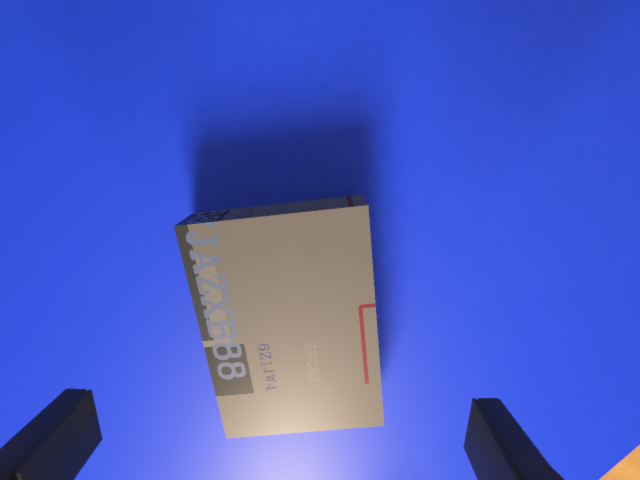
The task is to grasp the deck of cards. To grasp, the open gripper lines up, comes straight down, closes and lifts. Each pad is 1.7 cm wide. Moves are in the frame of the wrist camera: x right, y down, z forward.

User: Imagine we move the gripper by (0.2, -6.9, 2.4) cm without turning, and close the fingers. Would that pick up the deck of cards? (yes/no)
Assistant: no

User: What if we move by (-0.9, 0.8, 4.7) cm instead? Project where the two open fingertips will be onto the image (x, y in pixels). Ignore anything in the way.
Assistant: (148, 377) and (398, 383)

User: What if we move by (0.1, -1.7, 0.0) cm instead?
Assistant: (102, 350) and (472, 358)

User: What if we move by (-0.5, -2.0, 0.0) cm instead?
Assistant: (78, 342) and (448, 350)

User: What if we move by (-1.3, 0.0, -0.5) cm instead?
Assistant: (32, 424) and (424, 433)

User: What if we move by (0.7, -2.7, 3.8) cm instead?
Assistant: (176, 295) and (444, 300)

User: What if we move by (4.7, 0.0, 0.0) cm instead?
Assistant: (268, 414) and (639, 423)

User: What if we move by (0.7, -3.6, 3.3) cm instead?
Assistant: (173, 271) and (450, 277)
